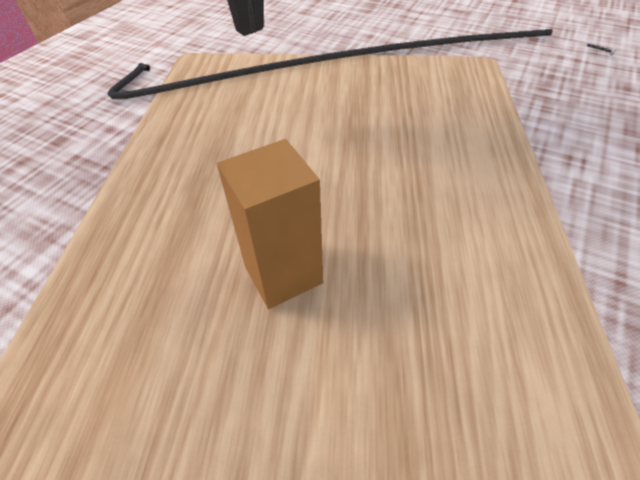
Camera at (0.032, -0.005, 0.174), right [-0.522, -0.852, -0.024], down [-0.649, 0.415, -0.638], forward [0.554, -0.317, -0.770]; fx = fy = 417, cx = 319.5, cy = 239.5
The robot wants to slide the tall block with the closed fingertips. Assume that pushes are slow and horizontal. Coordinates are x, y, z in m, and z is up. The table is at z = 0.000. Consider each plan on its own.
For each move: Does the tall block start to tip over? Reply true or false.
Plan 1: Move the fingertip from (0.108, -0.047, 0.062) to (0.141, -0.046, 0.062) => true
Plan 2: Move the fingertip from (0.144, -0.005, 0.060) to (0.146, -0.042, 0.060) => true
